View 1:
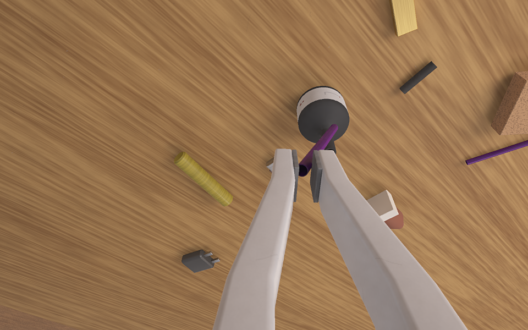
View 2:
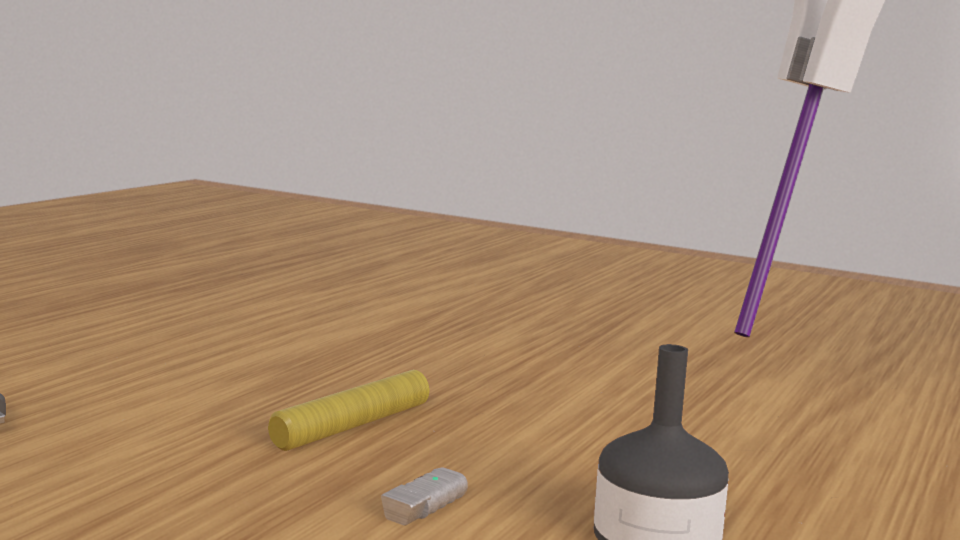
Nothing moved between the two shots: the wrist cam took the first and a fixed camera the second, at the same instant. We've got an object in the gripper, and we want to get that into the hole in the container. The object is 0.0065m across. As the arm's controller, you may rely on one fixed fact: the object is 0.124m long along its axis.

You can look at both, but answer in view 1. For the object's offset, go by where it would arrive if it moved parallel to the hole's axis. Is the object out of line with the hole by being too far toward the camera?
Yes
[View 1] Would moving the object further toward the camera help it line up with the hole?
No
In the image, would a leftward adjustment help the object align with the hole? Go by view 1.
Yes
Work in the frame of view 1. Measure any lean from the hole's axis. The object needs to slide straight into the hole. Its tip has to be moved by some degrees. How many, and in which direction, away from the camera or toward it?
28 degrees, toward the camera.
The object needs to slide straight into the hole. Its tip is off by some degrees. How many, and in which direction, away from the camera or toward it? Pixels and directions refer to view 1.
28 degrees, away from the camera.
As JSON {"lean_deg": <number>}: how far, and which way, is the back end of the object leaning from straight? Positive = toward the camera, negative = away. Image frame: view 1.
{"lean_deg": 28}
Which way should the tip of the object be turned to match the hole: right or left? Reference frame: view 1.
Left
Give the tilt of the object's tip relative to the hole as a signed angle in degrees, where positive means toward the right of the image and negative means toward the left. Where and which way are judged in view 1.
+10°
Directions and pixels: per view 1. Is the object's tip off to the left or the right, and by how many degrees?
The right, 10°
